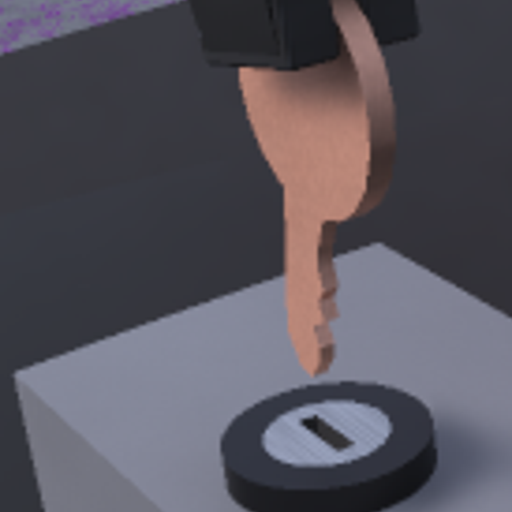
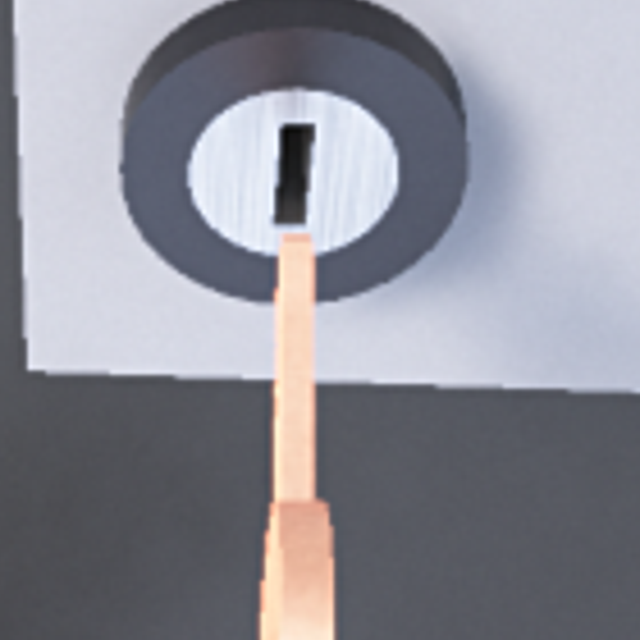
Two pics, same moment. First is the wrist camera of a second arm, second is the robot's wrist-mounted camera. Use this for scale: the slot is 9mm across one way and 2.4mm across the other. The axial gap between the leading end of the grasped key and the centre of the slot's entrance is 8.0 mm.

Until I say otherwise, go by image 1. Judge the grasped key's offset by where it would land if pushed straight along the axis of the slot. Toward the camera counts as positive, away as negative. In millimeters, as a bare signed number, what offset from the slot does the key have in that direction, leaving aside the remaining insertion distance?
-0.6
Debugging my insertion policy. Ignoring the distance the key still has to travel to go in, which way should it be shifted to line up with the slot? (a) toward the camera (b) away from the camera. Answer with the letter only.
a
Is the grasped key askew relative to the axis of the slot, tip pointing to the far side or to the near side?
far side
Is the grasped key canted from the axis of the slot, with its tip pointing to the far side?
yes
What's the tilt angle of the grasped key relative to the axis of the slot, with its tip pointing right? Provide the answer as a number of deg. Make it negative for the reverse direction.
-5.1
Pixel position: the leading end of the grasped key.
[314, 368]
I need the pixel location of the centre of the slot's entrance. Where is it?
[326, 433]
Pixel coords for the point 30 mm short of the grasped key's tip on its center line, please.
[312, 134]
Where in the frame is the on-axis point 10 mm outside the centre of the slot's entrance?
[316, 354]
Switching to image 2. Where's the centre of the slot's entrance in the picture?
[293, 175]
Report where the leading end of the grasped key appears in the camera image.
[294, 245]
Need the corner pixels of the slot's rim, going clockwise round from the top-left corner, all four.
[280, 122], [316, 123], [306, 226], [272, 225]
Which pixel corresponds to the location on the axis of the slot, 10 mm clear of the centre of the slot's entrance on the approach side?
[295, 273]
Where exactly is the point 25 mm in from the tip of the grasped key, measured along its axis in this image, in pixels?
[291, 575]
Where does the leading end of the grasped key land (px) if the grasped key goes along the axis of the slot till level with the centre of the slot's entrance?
[293, 166]
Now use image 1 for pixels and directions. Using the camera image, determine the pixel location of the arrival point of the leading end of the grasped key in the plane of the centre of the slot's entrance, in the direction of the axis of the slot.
[322, 431]
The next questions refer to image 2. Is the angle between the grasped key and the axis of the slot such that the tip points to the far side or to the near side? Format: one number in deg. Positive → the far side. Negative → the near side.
-11.9
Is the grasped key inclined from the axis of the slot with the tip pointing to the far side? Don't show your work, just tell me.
no
